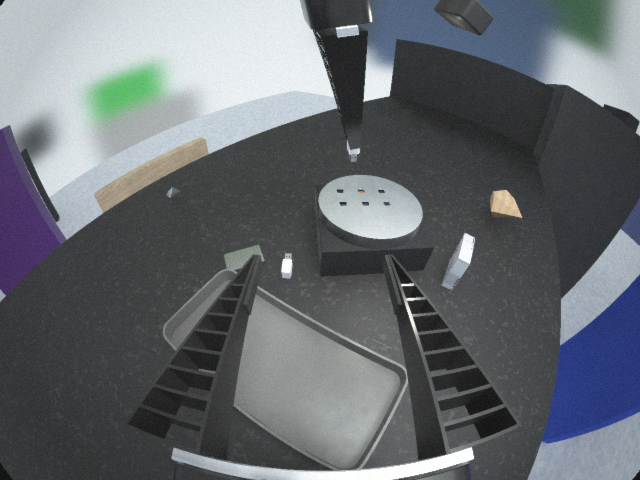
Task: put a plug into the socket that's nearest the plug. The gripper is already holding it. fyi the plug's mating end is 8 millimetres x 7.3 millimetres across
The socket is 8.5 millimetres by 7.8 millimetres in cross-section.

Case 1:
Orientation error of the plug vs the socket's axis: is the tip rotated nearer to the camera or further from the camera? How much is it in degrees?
Hard to tell from this view: probably between 1 degree further and 38 degrees further. I'd look again from closer, or from another side.

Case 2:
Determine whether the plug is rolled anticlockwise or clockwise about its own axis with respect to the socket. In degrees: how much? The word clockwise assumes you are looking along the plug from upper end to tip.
Can't tell exactly from this view: somewhere between 45 degrees clockwise and 15 degrees anticlockwise. I'd look again from closer, or from another side.

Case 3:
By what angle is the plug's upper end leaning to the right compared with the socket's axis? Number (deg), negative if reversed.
-4

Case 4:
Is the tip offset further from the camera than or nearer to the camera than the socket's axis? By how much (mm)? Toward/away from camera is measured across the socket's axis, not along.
2 mm further
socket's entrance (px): (343, 203)
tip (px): (352, 159)
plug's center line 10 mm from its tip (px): (353, 152)
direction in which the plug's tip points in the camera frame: [0.07, 0.57, 0.82]
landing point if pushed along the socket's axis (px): (347, 203)
